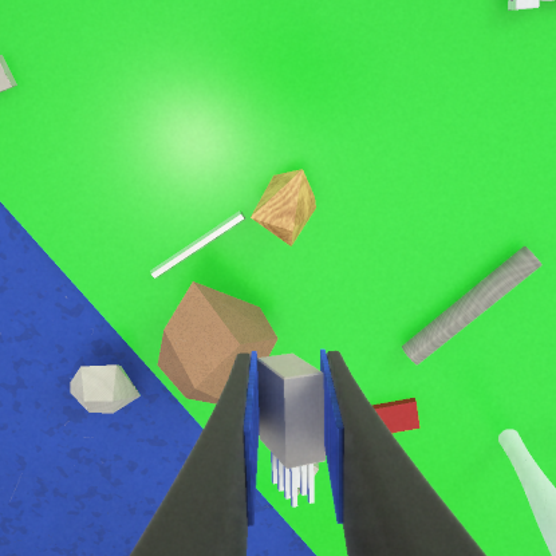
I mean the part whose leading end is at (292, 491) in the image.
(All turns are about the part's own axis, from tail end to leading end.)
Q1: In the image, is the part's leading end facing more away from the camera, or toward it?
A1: Away
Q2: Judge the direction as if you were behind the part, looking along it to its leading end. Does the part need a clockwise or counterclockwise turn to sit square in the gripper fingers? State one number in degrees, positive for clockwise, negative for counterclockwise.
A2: 21
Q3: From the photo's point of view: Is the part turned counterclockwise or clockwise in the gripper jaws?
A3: Counterclockwise
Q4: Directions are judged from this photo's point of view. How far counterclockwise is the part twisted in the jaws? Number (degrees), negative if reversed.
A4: 21
